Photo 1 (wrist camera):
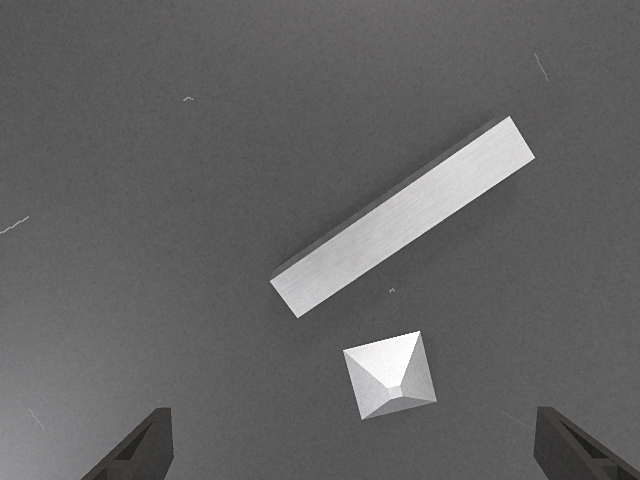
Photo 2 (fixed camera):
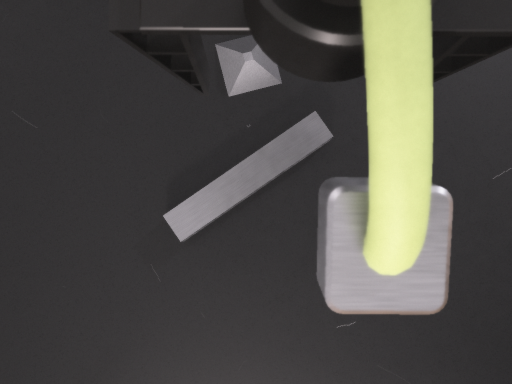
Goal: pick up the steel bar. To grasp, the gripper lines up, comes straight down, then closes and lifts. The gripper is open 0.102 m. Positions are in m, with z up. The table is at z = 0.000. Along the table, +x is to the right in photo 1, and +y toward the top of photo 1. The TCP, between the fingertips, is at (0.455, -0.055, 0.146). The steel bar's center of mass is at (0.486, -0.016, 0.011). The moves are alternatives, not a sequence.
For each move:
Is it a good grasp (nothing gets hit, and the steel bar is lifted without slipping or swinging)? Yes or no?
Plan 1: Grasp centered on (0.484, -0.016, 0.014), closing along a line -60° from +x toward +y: Yes
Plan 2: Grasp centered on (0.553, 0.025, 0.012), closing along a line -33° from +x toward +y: No
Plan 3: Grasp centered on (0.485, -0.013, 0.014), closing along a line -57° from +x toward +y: Yes
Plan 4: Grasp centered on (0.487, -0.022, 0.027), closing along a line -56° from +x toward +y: No
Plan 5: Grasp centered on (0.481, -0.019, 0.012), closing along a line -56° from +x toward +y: Yes
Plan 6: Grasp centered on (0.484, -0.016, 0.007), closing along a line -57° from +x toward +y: Yes
